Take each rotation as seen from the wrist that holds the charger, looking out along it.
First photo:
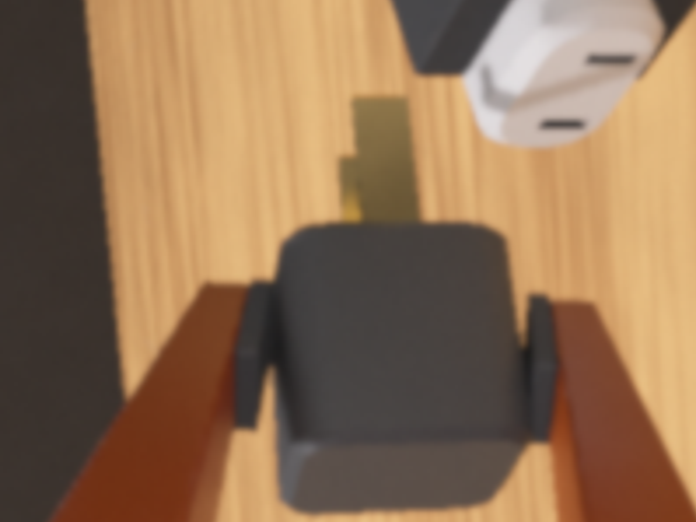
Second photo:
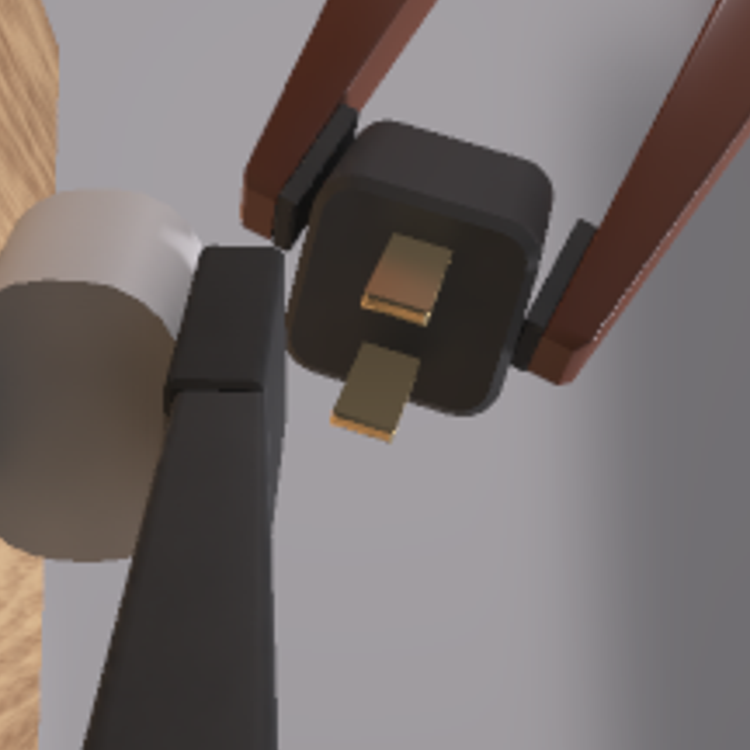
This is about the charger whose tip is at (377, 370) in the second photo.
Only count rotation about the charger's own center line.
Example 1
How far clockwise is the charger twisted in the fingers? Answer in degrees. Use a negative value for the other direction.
7
